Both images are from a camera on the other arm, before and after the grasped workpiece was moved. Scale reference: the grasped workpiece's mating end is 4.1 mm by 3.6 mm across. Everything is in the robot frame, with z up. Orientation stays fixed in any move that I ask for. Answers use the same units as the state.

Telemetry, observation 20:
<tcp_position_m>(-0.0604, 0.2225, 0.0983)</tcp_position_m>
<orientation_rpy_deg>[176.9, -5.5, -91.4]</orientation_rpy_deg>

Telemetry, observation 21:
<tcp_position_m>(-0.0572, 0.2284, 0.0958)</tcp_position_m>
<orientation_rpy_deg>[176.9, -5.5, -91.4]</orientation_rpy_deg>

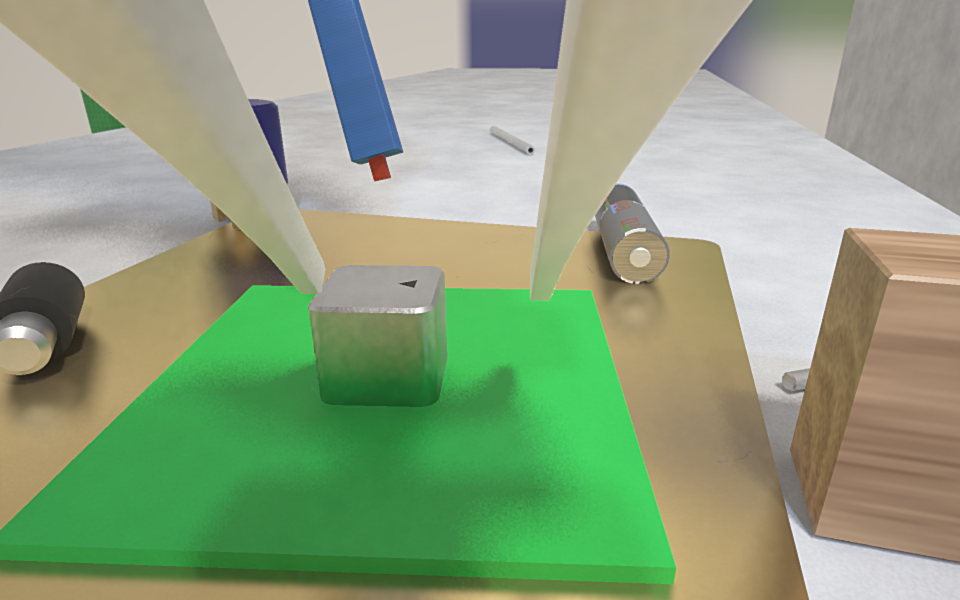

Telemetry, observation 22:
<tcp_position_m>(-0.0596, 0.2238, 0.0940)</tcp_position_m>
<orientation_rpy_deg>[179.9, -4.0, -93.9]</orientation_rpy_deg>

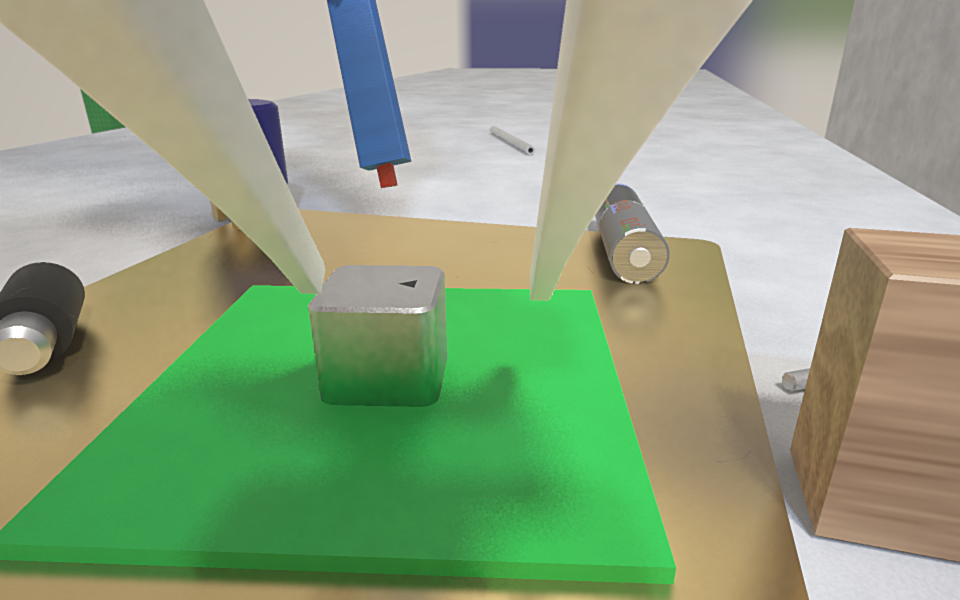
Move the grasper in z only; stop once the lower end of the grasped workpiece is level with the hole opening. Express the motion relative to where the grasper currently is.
(0.0000, 0.0000, -0.0236)

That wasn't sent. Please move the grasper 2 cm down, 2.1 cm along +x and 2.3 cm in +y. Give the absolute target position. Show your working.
Now at (-0.0596, 0.2238, 0.0940)
Move by (0.0210, 0.0230, -0.0200)
x: -0.0596 + 0.0210 = -0.0386
y: 0.2238 + 0.0230 = 0.2468
z: 0.0940 - 0.0200 = 0.0740
=> (-0.0386, 0.2468, 0.0740)

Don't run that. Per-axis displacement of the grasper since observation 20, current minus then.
(0.0008, 0.0013, -0.0043)
